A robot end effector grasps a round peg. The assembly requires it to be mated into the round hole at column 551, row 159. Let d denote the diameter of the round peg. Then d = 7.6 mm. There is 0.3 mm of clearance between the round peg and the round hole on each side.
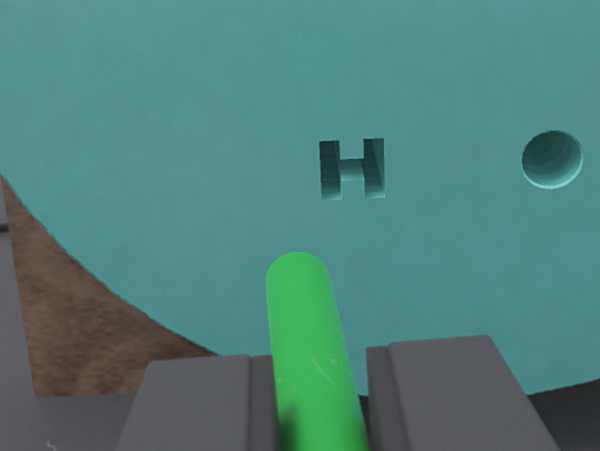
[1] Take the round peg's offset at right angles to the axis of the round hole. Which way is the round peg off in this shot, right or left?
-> It's off to the left.
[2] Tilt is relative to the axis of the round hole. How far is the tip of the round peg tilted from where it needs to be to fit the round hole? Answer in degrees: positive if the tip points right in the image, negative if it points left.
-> -4°
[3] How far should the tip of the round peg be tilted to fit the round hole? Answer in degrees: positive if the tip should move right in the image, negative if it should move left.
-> +4°
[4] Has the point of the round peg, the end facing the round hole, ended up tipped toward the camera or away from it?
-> Away from it
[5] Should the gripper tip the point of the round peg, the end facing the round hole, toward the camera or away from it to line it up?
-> Toward the camera
